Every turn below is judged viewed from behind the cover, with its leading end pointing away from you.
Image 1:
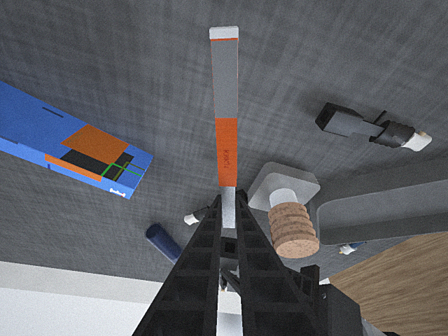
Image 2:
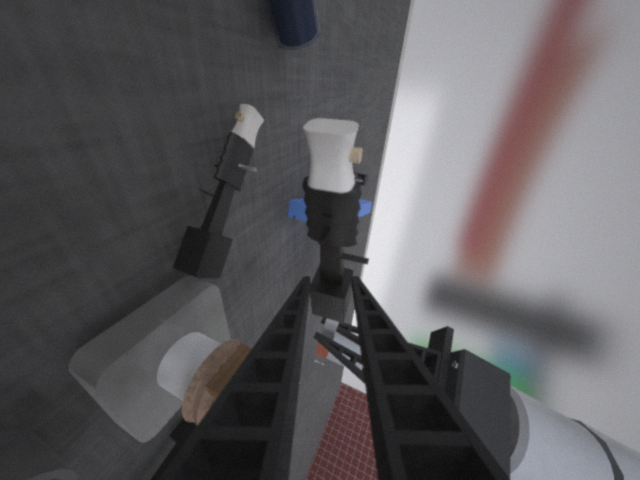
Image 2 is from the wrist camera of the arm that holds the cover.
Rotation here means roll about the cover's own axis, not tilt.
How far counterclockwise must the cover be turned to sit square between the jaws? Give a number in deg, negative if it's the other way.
18
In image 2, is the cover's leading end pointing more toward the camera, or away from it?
away
